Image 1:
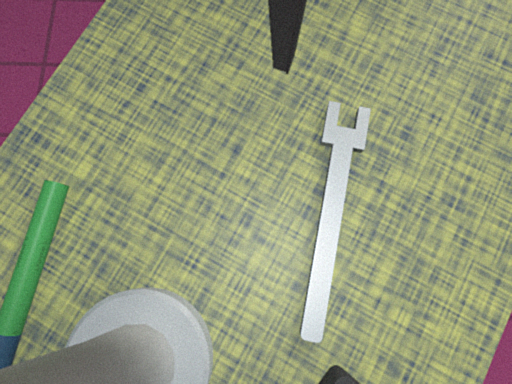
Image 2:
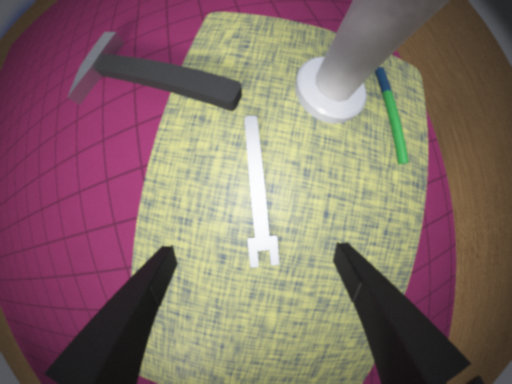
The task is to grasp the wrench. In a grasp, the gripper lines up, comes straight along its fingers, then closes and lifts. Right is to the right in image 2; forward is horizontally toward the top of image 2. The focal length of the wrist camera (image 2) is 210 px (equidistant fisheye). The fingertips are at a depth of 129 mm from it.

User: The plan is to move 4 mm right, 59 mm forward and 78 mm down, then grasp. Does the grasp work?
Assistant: No.

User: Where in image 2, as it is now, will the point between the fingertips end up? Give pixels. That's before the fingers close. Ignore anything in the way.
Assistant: (258, 178)
